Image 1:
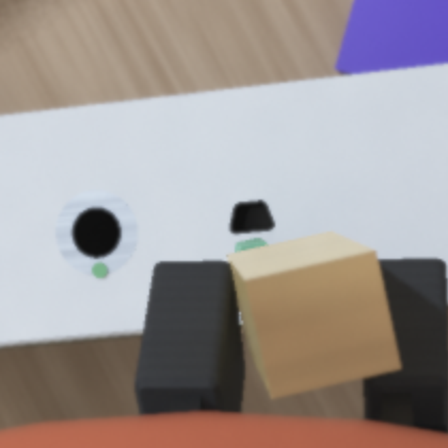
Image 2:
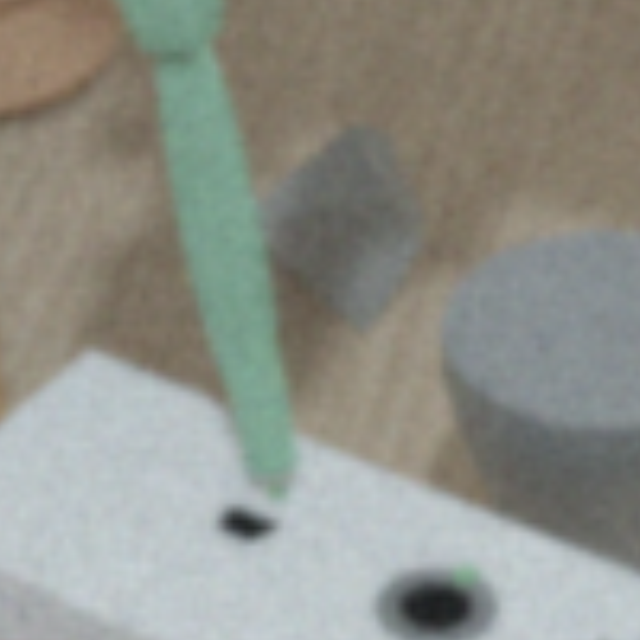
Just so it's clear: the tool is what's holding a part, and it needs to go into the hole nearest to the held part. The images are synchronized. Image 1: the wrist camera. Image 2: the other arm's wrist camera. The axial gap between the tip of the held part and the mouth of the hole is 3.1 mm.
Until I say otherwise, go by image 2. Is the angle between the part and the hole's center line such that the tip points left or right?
right
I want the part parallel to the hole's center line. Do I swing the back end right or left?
right
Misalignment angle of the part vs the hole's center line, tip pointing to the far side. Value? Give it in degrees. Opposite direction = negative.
-15.0
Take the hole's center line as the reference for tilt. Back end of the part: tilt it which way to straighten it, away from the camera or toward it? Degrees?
Toward the camera, 15.0°
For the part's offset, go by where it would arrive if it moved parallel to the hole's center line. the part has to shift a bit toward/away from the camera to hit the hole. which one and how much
toward, 4 mm
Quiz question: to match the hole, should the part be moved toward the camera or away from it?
Toward it
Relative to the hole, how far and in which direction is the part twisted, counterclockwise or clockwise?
It's twisted 7.0° counterclockwise.
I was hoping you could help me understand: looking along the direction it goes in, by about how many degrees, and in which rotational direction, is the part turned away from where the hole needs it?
7.0° counterclockwise
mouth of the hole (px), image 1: (251, 216)
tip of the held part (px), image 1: (250, 251)
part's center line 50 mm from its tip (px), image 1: (285, 286)
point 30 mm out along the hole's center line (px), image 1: (189, 201)
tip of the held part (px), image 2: (270, 469)
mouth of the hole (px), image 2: (244, 524)
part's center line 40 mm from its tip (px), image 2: (178, 28)
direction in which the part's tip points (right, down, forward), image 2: [0.19, 0.87, 0.46]
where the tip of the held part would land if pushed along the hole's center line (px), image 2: (271, 496)
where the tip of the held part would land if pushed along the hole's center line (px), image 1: (256, 252)
